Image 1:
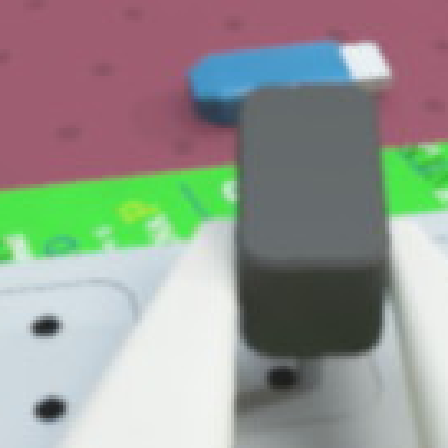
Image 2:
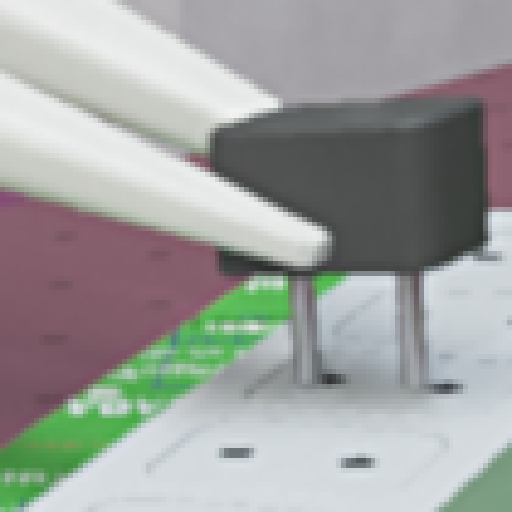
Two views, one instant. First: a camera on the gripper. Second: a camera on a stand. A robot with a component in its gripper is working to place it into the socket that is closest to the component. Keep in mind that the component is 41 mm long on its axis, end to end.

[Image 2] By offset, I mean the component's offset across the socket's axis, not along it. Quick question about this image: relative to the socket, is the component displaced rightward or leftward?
It's displaced leftward.

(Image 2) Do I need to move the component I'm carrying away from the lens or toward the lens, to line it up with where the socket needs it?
I need to move it away from the lens.

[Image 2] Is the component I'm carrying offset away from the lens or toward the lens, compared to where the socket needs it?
It's offset toward the lens.

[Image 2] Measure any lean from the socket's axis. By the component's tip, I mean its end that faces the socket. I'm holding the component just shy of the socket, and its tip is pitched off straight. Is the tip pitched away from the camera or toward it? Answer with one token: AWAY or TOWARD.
TOWARD

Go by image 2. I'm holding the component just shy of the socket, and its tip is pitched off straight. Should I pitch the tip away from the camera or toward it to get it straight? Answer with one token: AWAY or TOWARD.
AWAY

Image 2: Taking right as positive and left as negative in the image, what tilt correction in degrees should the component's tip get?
-4.7°

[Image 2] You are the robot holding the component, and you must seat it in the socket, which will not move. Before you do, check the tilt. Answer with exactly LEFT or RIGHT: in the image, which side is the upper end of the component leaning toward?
LEFT

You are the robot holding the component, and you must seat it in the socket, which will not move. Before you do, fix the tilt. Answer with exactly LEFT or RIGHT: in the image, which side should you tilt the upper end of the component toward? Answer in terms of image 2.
RIGHT
